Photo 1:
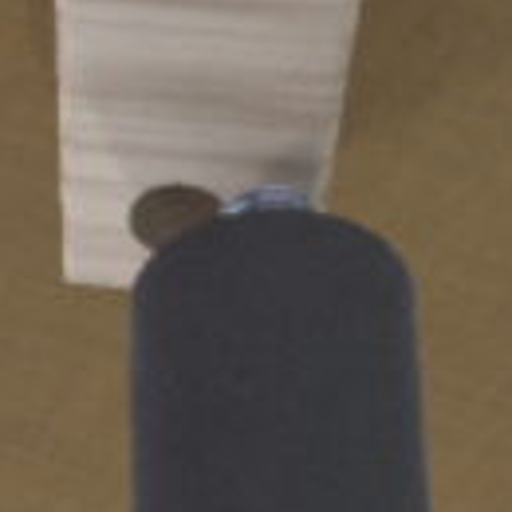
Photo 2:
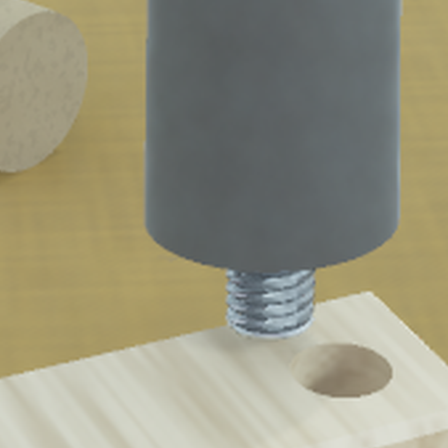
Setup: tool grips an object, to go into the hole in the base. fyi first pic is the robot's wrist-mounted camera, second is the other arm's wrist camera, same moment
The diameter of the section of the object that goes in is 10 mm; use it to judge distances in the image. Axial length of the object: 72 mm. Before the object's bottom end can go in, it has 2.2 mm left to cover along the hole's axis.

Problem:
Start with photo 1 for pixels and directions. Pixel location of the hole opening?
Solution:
(180, 222)

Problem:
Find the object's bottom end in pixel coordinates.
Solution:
(267, 216)

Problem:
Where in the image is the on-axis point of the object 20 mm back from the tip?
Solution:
(273, 368)

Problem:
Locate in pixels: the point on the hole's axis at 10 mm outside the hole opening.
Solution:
(171, 293)

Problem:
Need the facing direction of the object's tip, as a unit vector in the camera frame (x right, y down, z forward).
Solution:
[0.03, -0.80, 0.60]

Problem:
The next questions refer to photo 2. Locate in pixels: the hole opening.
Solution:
(341, 370)

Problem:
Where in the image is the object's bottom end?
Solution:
(270, 321)

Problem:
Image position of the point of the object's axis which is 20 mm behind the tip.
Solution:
(271, 152)

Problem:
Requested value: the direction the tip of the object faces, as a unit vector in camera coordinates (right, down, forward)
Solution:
[0.04, 0.83, 0.56]

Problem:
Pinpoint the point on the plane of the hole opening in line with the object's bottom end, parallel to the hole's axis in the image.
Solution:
(269, 338)

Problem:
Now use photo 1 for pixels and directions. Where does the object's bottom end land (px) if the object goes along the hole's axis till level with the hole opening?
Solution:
(268, 201)

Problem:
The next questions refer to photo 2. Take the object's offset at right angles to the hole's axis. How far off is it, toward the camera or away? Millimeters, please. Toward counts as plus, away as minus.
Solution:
-5.5 mm

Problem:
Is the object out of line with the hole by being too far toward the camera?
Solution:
No

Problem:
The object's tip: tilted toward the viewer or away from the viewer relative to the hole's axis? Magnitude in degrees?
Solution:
toward, 4°

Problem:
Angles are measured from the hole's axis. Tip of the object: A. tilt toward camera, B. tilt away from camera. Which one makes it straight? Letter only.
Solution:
B

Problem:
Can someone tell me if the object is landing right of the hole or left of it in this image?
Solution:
It's landing left of it.

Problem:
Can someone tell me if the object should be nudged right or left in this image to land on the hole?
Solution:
It should be nudged right.

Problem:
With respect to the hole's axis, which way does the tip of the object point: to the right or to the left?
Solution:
right
